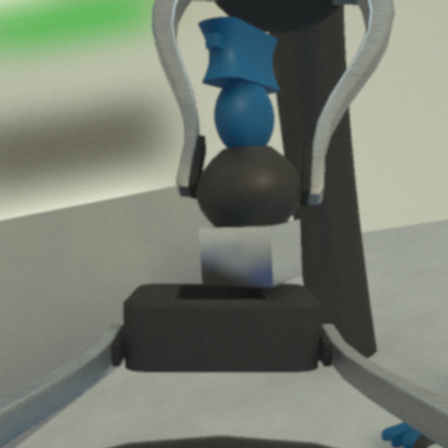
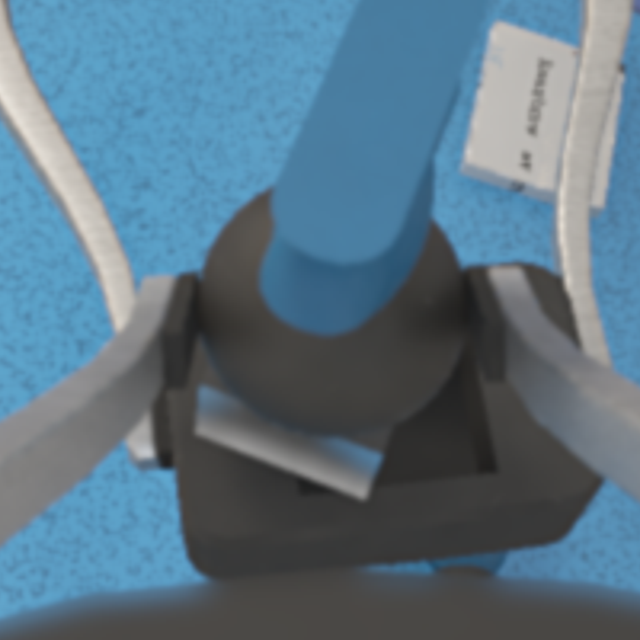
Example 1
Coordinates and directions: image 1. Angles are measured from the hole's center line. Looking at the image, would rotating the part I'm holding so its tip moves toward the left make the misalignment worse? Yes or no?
No
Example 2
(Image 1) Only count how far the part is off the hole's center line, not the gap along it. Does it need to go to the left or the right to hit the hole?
left
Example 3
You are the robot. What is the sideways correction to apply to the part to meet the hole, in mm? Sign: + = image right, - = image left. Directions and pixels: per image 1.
-9.9 mm
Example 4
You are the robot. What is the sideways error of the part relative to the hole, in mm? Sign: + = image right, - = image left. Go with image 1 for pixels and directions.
+9.9 mm
